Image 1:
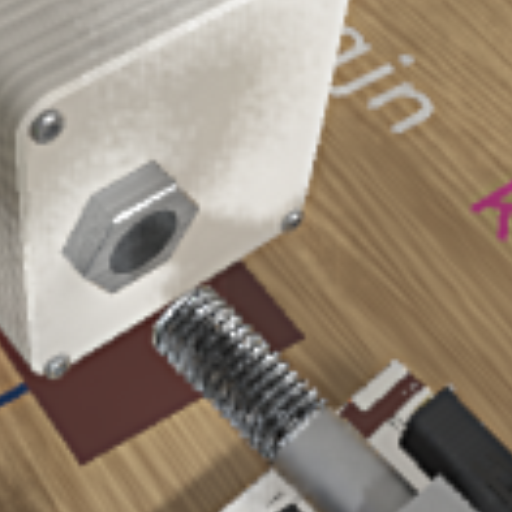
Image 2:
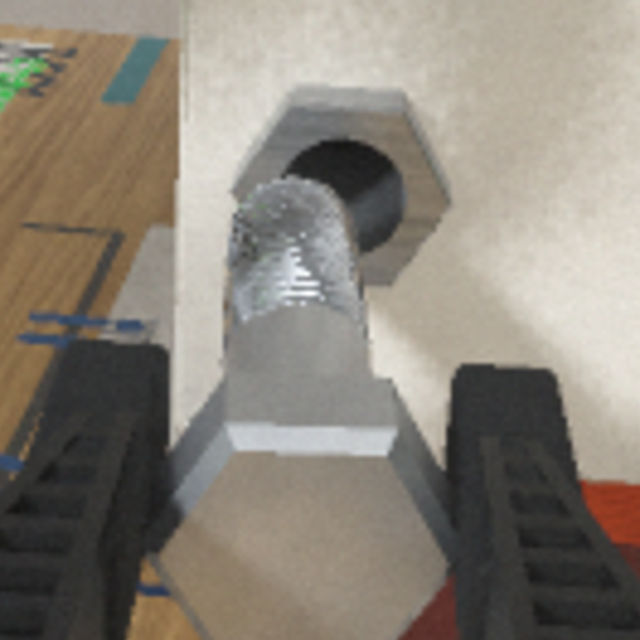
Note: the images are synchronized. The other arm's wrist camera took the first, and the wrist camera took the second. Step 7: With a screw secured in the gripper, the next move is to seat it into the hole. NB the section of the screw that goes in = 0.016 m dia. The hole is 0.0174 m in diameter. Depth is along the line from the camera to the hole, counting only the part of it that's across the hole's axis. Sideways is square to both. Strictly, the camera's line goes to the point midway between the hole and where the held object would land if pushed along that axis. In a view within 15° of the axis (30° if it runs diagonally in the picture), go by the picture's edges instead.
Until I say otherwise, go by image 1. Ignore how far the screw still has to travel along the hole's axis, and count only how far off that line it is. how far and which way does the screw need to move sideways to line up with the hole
4.2 mm right
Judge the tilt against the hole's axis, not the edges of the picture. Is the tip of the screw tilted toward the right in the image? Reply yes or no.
no
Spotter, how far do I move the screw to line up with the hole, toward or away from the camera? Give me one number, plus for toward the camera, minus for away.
-5.4 mm
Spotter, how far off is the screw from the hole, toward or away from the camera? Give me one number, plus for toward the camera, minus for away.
+5.4 mm
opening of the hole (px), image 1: (143, 242)
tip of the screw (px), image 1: (180, 315)
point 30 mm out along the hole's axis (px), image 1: (237, 346)
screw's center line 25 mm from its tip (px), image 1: (269, 404)
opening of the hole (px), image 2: (341, 199)
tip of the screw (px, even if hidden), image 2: (292, 234)
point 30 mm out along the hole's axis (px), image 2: (338, 299)
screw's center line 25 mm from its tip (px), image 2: (295, 328)
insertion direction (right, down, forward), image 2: [0.02, -0.46, 0.89]
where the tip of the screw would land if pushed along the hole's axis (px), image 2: (298, 174)
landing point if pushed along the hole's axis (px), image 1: (120, 247)
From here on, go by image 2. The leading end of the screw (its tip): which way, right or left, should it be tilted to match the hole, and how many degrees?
Right, 3°
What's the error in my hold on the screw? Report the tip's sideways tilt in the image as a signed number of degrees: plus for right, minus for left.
-3°
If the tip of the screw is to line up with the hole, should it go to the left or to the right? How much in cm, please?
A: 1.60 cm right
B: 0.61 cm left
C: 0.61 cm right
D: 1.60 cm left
C
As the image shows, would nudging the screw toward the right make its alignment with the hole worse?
No
